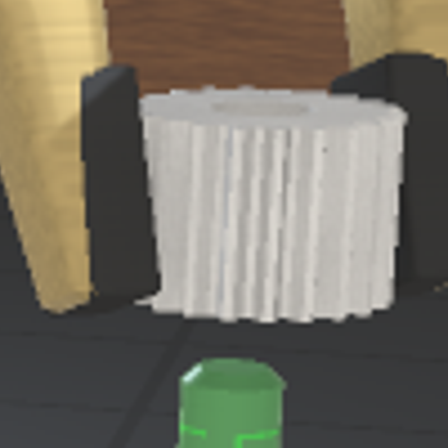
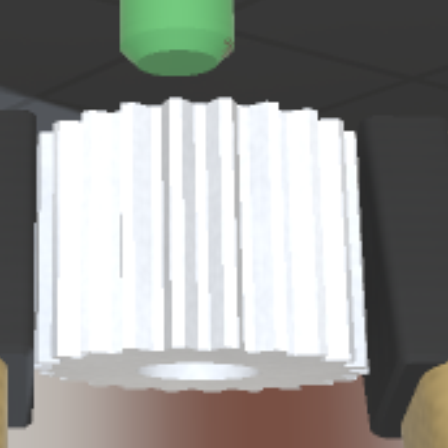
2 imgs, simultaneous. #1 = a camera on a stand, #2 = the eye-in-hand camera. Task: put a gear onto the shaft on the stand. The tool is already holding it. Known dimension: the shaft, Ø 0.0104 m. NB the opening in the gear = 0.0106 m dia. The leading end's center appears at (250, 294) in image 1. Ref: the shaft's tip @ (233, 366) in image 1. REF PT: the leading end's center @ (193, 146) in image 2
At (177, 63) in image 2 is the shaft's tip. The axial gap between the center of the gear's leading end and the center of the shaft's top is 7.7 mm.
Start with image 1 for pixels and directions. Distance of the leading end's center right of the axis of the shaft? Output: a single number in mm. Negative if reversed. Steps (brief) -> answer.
Leading end at (250, 294), shaft at (233, 366)
Gap along the axis ≈ 7.7 mm
Pushed straight on, it lands at (245, 365)
Its miss has a component of 12.2 px right
Scale that way ≈ 9.83 px/mm
Offset = 12.2 / 9.83 = 1.2 mm
=> 1.2
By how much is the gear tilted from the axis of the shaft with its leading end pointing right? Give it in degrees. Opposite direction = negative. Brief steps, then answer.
Leading end at (250, 294)
10 mm back along its center line: (256, 201)
If it were straight, that would be at (256, 201)
The difference has a component of 0.0 px right
At about 9.94 px/mm, that's 0.0 / 9.94 = 0.0 mm
Its tail end leans asin(0.0 / 10) = 0° that way
=> 0
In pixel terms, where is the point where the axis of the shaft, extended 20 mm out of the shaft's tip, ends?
(245, 180)
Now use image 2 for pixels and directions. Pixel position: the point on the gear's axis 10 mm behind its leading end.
(195, 257)
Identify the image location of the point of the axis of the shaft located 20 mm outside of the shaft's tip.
(180, 282)
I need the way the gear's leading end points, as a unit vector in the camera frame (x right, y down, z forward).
[0.03, -0.95, 0.30]
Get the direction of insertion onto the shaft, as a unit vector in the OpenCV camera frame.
[0.03, -0.95, 0.30]
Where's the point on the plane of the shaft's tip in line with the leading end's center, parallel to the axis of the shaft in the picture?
(192, 63)
